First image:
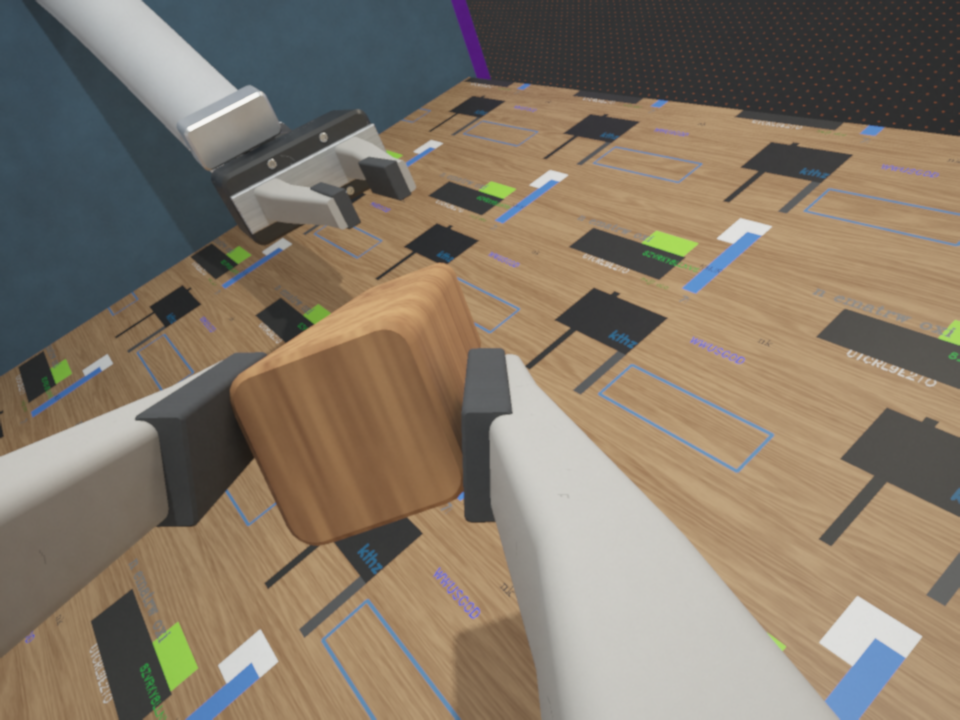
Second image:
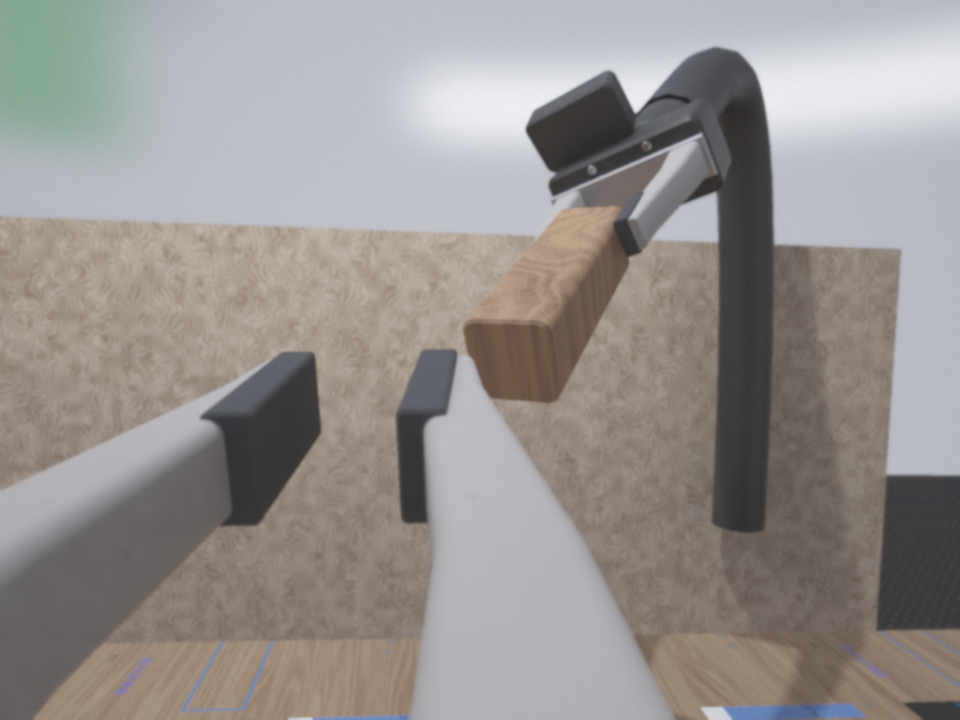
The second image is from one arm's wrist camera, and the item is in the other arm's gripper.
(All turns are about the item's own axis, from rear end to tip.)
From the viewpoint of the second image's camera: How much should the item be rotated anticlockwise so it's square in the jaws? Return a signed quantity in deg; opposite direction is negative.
19

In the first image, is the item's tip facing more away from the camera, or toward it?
Away
